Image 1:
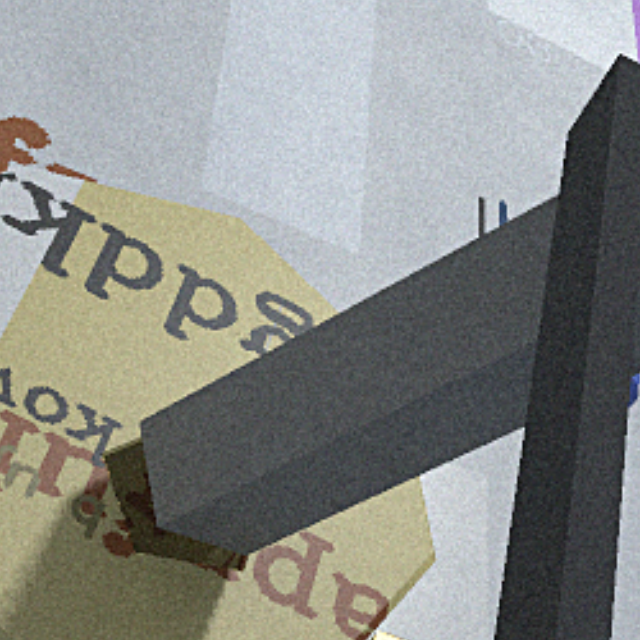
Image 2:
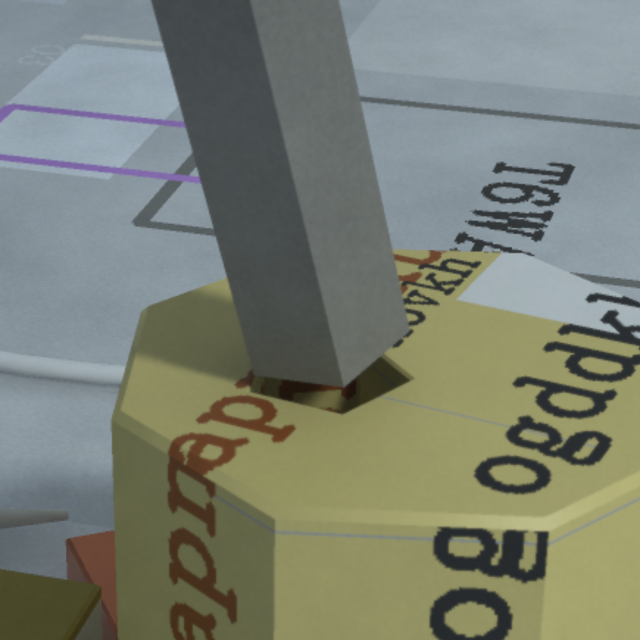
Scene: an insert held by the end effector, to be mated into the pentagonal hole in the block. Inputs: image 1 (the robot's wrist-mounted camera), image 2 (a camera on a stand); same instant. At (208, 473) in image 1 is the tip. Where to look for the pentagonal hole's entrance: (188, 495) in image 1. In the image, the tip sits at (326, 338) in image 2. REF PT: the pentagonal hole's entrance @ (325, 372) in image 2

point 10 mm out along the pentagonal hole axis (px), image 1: (229, 447)
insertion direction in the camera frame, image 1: [-0.61, 0.61, 0.50]
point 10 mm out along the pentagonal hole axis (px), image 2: (327, 298)
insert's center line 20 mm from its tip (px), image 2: (293, 203)
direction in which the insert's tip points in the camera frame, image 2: [0.24, 0.76, 0.60]
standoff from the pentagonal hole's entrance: 5 mm
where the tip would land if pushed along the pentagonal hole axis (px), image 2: (325, 372)
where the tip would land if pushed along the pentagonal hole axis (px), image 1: (189, 495)
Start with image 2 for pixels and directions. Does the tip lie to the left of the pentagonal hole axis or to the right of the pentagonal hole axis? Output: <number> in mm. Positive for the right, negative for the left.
0
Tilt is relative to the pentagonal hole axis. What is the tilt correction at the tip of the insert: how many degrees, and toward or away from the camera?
11° toward the camera
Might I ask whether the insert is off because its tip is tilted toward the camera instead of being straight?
No
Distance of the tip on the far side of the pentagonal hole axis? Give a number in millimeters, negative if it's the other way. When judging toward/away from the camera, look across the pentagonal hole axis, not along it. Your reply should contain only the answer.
0
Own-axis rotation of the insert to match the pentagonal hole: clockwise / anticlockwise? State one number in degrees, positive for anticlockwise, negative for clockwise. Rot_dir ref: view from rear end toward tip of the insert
0
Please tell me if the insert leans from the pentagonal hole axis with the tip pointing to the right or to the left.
right
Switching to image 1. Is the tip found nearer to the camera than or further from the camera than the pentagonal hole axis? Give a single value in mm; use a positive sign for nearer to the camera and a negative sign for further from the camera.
0
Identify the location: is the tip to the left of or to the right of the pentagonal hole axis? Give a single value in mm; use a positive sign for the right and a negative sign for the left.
0
